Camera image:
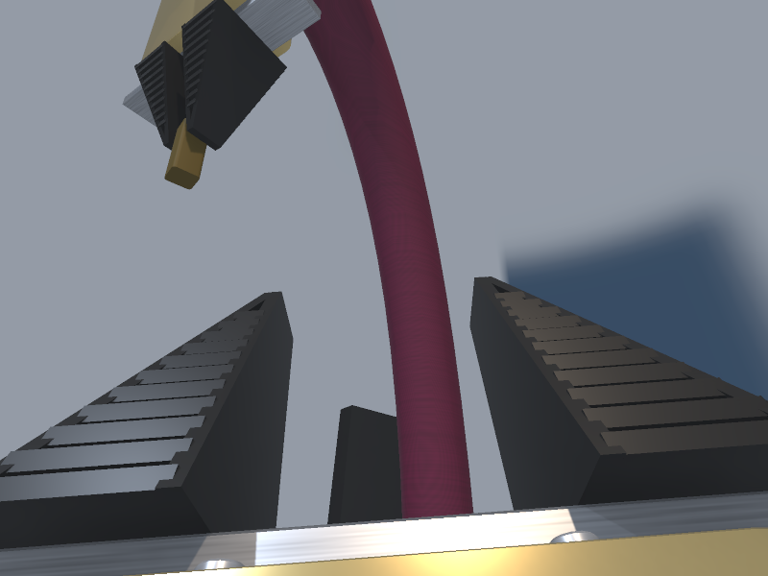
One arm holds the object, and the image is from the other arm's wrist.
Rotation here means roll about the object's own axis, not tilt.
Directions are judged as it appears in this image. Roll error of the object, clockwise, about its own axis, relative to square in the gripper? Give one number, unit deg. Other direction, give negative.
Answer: -14
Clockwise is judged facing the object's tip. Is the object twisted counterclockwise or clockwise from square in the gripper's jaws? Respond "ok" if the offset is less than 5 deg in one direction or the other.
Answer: Counterclockwise
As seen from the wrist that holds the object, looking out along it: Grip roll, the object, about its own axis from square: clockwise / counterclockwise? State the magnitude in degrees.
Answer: Clockwise, 14 deg
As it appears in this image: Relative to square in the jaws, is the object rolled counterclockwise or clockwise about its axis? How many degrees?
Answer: Counterclockwise, 14 deg
